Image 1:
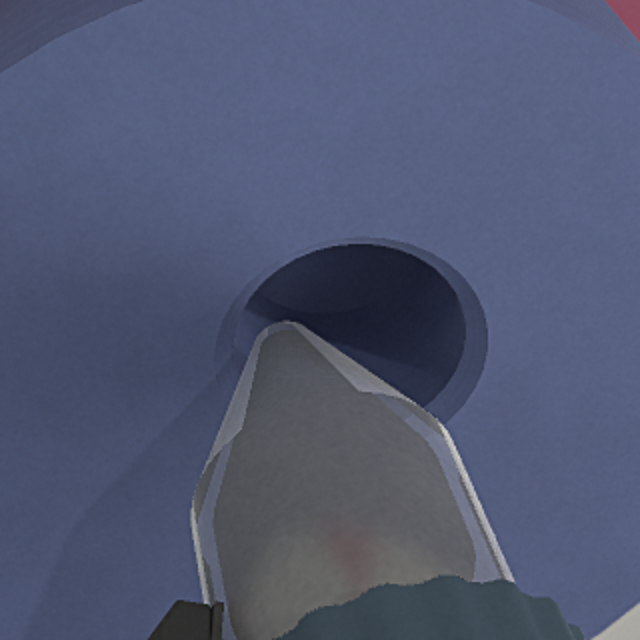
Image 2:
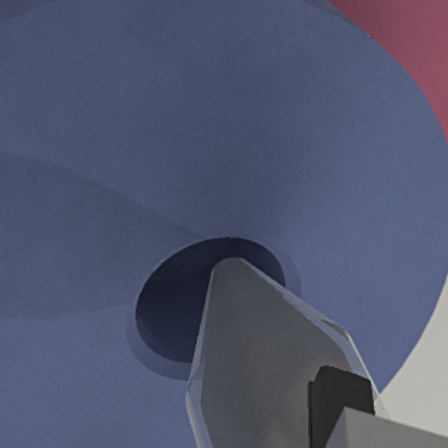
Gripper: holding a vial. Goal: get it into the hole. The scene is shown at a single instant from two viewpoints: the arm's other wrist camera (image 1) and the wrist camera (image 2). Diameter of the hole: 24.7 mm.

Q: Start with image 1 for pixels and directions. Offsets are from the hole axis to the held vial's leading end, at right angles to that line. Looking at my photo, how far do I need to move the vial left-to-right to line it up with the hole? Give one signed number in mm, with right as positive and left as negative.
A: +7.0 mm
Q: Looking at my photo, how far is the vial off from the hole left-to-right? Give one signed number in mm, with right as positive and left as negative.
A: -7.0 mm
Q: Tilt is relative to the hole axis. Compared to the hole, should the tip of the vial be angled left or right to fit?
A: Right.
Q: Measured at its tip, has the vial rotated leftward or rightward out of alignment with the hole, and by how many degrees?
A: Leftward, 7°
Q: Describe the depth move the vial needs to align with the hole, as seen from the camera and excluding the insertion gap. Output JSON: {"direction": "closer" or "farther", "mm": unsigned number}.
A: {"direction": "farther", "mm": 3.1}
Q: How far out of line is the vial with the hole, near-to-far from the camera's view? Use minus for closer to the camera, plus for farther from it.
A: -3.1 mm
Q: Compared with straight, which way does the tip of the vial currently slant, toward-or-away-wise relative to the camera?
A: Toward the camera
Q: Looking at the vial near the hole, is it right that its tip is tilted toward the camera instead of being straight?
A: Yes
